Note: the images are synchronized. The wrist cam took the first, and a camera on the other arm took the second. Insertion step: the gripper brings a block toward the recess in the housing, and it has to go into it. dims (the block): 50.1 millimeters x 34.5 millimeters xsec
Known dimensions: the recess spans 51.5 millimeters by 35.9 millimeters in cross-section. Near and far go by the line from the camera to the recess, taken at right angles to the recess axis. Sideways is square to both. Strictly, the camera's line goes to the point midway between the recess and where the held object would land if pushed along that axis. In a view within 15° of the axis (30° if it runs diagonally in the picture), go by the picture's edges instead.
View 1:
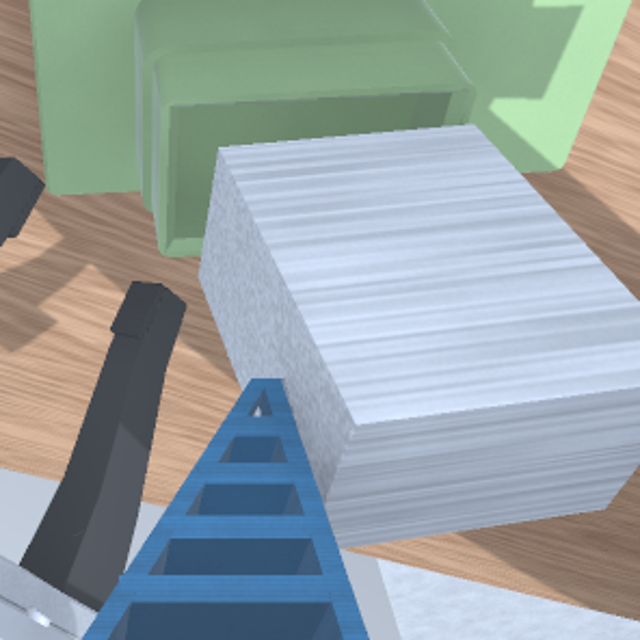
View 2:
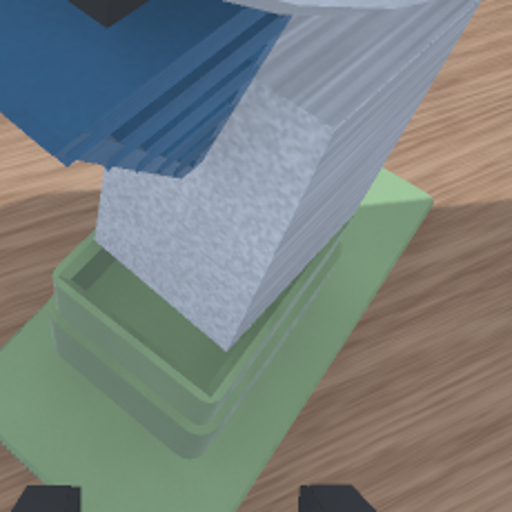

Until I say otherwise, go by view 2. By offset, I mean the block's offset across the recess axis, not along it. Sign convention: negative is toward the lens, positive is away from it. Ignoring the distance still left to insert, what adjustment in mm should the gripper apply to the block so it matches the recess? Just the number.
-3
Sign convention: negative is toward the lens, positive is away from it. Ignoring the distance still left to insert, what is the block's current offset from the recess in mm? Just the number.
3
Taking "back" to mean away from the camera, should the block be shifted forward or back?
forward
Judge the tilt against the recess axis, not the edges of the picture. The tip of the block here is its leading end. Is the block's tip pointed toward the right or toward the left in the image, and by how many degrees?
Toward the left, 3°
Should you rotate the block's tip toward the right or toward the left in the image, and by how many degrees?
Toward the right, 3°
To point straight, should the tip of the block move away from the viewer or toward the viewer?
away
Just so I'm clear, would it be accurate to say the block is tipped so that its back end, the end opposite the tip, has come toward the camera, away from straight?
No
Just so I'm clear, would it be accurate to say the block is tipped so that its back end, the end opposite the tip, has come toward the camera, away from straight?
No
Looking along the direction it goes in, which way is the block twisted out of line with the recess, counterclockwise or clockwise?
It's twisted 4° clockwise out of line.
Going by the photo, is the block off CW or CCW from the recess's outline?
It's off 4° CW.
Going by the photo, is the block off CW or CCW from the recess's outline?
It's off 4° CW.
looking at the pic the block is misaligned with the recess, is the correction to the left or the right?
to the left
